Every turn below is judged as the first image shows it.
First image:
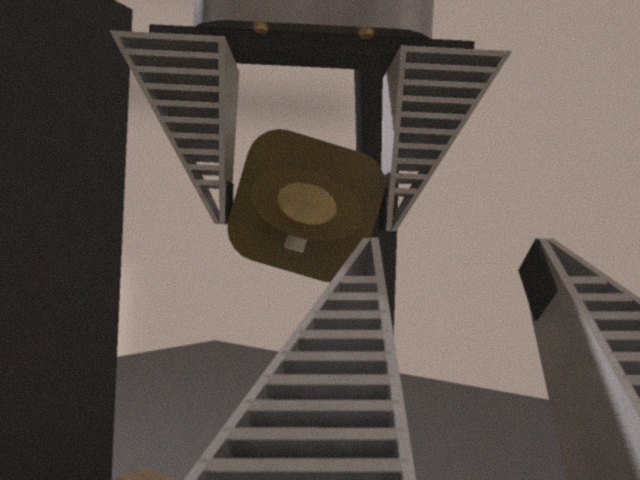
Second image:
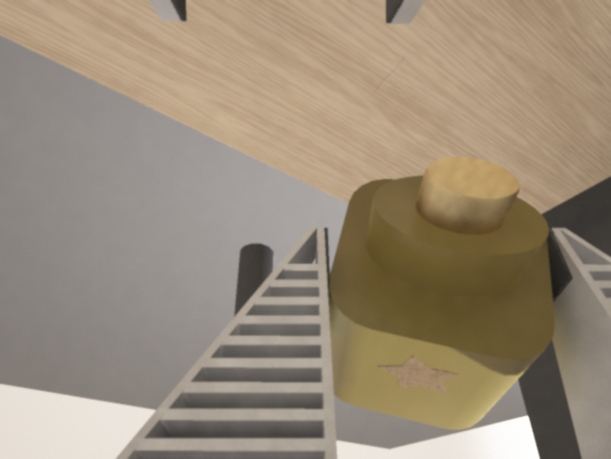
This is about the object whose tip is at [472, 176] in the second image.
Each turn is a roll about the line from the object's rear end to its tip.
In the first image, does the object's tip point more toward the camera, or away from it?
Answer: toward

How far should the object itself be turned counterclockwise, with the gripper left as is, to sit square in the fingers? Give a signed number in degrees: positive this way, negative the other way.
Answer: +14
